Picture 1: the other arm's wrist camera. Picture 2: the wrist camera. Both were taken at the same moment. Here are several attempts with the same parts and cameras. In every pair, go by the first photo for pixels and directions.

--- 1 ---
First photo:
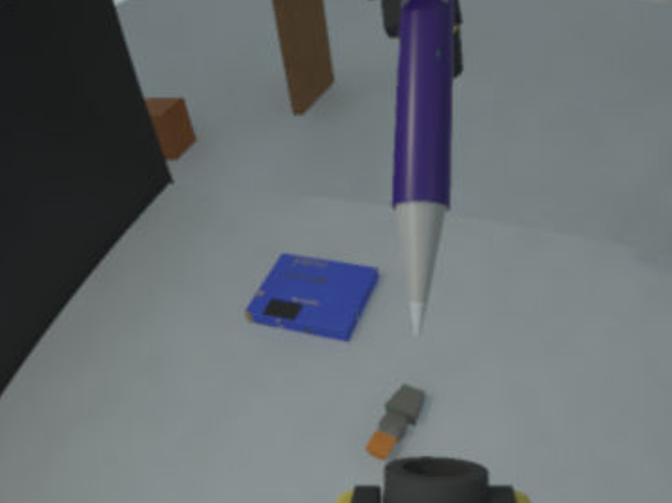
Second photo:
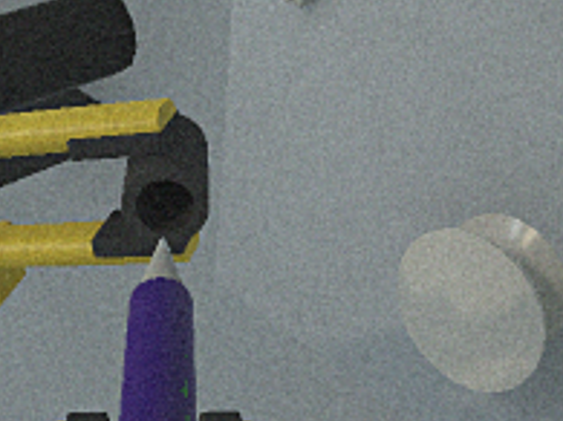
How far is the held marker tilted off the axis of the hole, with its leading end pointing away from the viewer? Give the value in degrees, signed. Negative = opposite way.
-1.4
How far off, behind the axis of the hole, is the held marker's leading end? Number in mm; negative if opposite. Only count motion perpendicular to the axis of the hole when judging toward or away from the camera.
+1.4
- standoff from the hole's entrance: 28.9 mm

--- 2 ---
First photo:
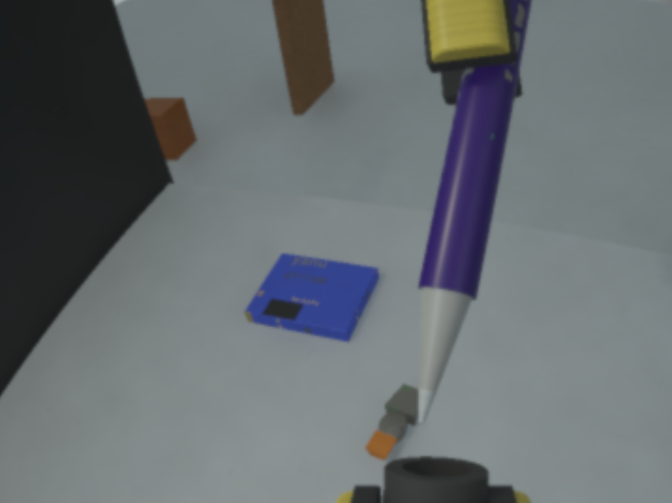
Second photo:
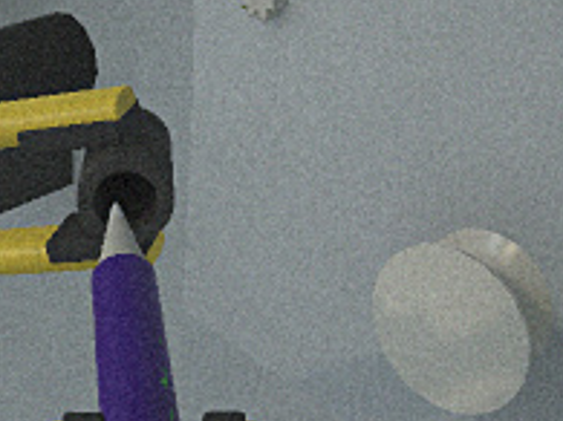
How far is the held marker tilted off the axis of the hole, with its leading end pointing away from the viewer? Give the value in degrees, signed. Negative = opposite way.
-3.7
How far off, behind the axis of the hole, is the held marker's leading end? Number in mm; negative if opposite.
-1.1
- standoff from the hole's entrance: 10.4 mm

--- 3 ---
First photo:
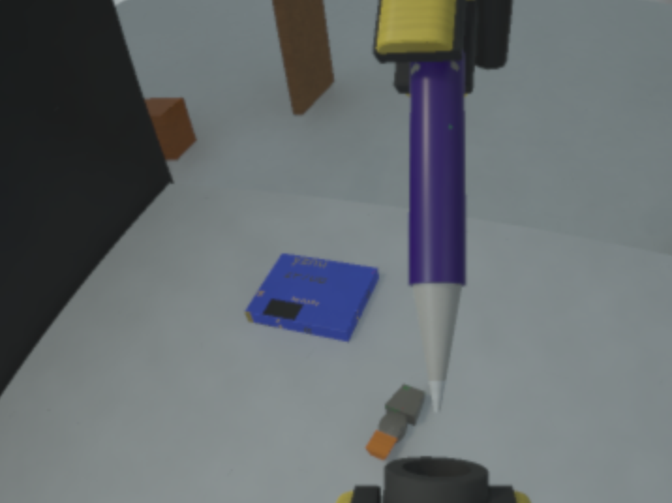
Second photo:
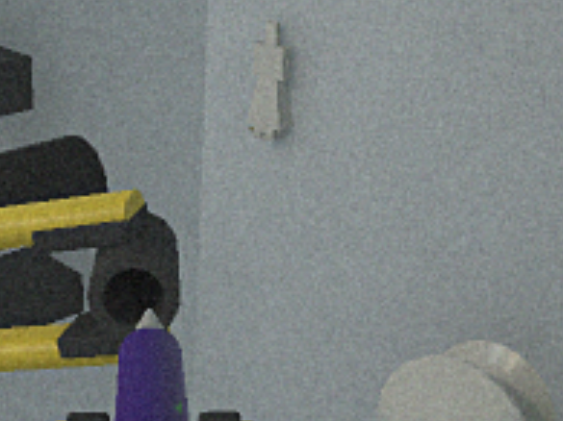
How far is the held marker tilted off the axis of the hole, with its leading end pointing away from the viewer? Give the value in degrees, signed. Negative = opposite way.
-1.8
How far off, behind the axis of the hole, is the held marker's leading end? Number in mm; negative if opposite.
+4.3
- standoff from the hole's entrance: 11.9 mm

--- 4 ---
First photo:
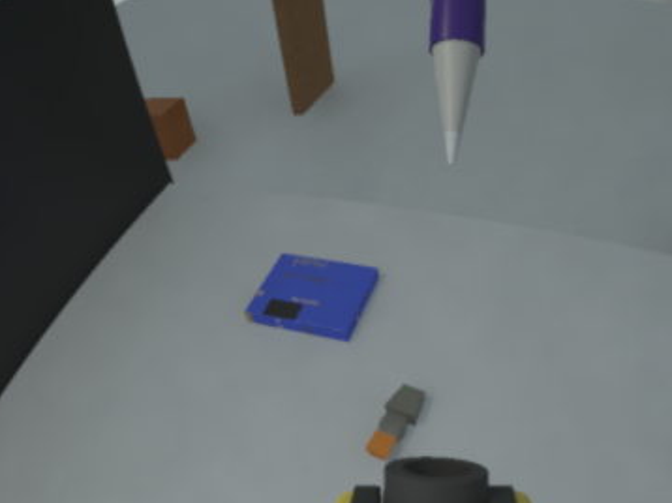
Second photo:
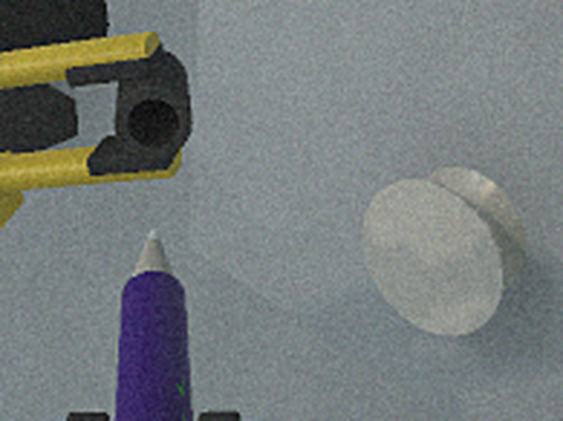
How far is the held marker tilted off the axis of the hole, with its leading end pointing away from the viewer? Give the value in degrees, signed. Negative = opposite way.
0.0
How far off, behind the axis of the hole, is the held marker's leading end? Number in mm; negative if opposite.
0.0
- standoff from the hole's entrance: 67.0 mm

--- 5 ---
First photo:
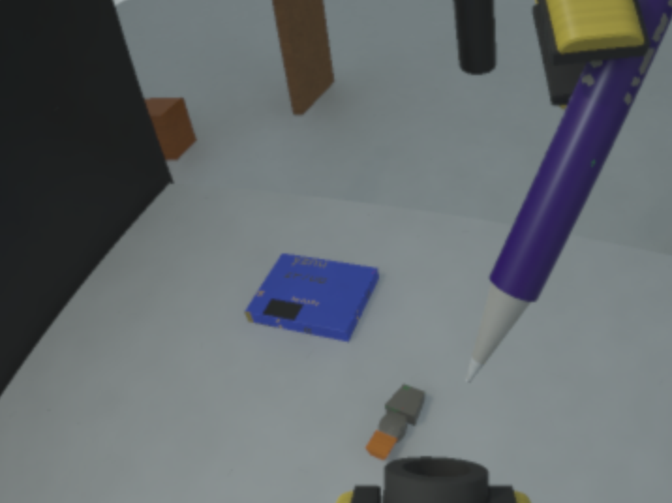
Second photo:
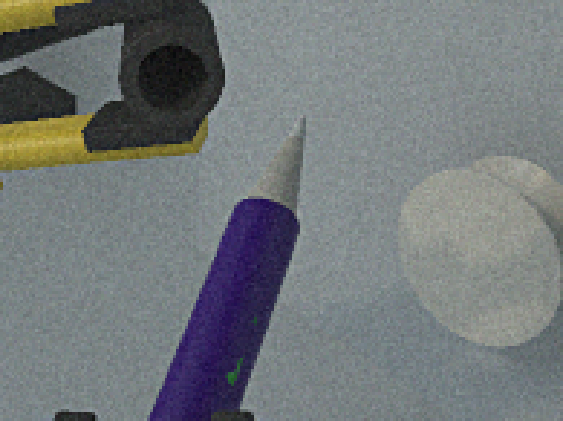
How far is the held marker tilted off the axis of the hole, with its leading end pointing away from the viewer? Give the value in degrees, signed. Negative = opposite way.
+25.3
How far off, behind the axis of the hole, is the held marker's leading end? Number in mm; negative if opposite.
+25.8
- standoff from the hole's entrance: 17.2 mm
